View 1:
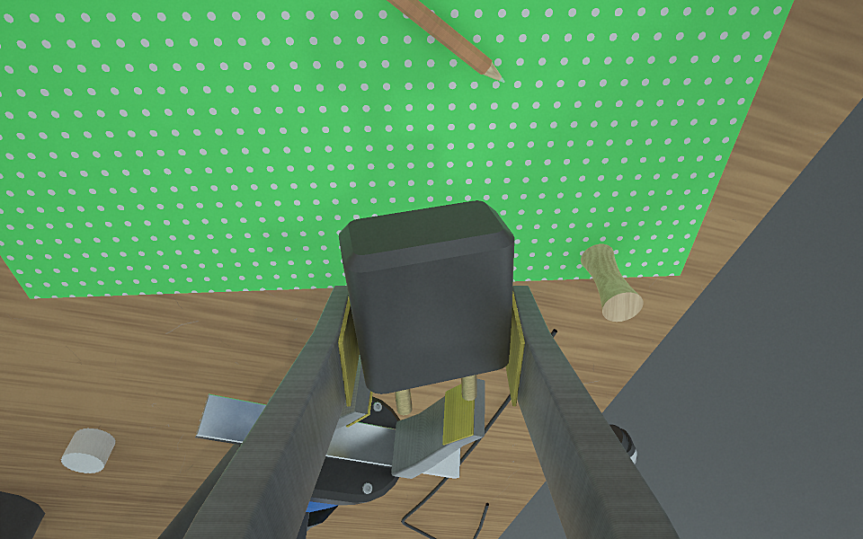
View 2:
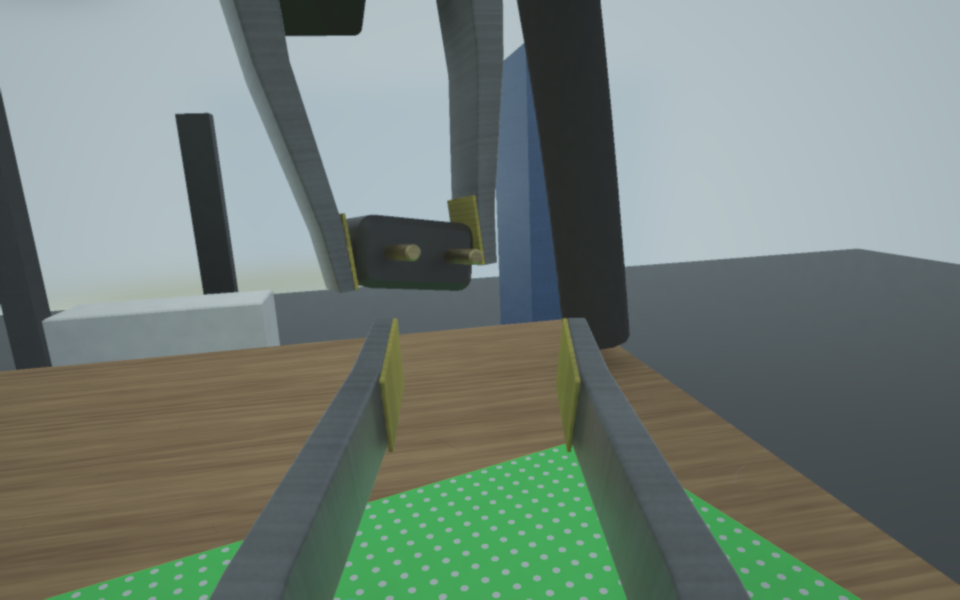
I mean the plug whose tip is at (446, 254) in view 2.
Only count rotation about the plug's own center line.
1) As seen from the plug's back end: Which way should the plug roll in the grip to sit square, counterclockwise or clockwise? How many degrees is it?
clockwise, 13°
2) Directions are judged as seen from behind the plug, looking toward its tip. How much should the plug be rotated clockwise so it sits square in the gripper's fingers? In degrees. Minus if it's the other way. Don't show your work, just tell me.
13
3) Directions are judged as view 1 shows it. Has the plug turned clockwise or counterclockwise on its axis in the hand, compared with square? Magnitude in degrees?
counterclockwise, 13°
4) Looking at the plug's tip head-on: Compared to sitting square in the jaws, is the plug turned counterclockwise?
no
